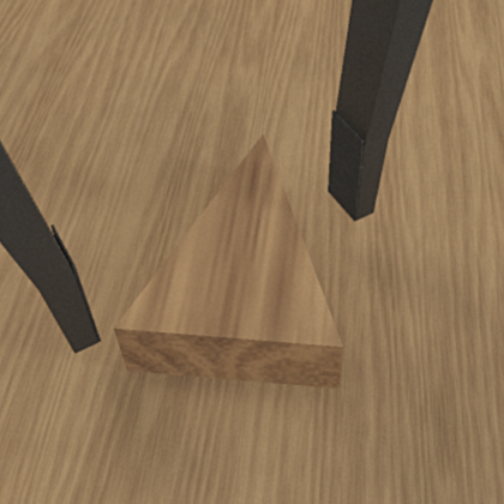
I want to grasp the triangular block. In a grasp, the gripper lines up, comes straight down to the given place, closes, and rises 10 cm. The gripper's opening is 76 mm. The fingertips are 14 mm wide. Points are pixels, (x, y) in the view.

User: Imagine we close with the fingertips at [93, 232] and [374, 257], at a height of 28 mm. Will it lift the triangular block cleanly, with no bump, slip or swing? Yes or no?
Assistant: No
